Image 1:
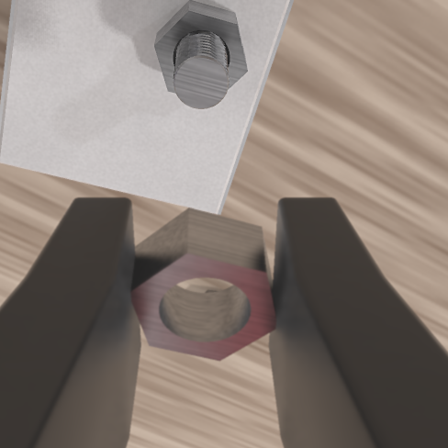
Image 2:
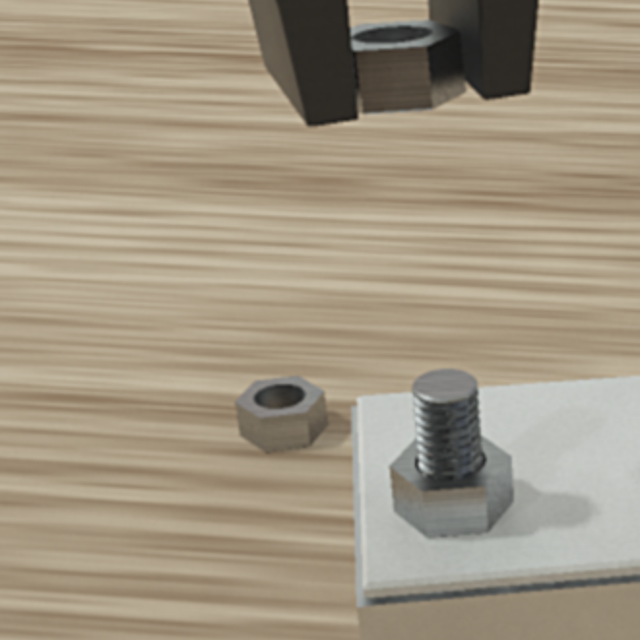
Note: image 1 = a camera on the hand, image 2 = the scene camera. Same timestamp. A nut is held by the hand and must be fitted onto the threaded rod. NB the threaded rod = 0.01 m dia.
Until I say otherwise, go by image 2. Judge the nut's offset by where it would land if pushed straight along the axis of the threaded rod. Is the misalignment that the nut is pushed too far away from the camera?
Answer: Yes
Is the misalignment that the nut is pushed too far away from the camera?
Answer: Yes
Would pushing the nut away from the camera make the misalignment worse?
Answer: Yes
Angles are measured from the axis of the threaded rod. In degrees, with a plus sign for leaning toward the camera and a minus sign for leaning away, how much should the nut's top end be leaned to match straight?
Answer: +6°
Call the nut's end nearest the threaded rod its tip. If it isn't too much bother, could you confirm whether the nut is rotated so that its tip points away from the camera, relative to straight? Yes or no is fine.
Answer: No
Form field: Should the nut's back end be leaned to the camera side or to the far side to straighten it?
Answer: The back end should be leaned 6° to the camera side.
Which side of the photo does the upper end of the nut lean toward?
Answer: The left.
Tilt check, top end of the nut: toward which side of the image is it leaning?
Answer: Left
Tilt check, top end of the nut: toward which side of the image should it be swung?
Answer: Right
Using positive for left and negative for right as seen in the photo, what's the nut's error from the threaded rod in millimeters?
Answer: +3 mm
